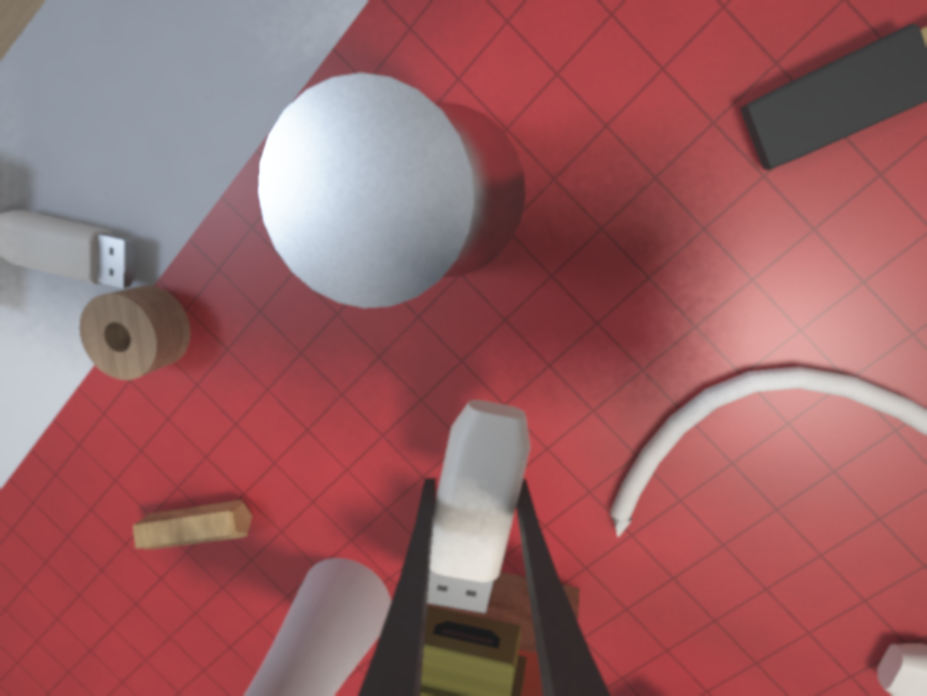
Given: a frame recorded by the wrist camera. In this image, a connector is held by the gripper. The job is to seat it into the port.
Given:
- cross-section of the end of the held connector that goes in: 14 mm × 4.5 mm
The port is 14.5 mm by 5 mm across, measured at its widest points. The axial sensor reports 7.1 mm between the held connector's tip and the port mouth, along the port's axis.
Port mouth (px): (467, 633)
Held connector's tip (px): (452, 601)
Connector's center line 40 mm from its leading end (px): (492, 430)
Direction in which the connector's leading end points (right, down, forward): [-0.20, 0.95, 0.24]
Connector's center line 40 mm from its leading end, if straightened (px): (466, 429)
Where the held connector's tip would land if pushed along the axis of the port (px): (450, 628)
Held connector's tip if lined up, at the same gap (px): (469, 605)
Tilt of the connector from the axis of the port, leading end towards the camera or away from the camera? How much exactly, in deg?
Towards, 2 deg
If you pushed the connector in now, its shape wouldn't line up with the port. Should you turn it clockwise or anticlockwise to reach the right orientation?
Turn it clockwise.
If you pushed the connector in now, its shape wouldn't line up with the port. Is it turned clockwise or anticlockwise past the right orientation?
It's turned anticlockwise past it.
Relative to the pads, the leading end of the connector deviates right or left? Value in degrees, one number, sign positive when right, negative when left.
-12
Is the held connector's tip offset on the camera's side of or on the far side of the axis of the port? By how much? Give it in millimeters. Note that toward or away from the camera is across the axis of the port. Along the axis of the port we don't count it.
Far side, 1 mm
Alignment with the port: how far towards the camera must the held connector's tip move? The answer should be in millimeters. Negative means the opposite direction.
1
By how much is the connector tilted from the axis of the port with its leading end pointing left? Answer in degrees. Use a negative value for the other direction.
7
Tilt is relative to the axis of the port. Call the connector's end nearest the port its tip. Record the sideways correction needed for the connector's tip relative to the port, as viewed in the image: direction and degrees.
Right, 7°
